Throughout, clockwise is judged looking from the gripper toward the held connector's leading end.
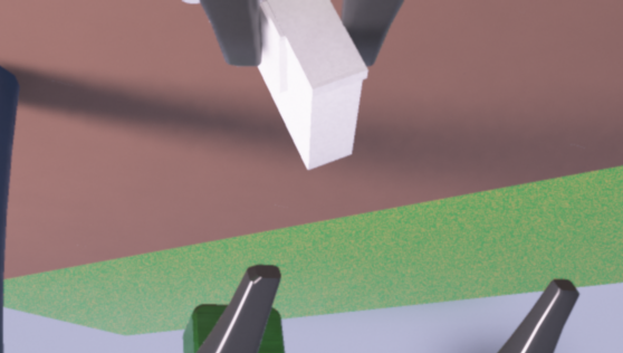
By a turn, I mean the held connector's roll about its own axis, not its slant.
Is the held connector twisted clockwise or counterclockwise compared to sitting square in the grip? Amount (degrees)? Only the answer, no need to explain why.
counterclockwise, 24 degrees

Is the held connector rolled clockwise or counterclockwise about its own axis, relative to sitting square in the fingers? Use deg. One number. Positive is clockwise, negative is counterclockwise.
-24
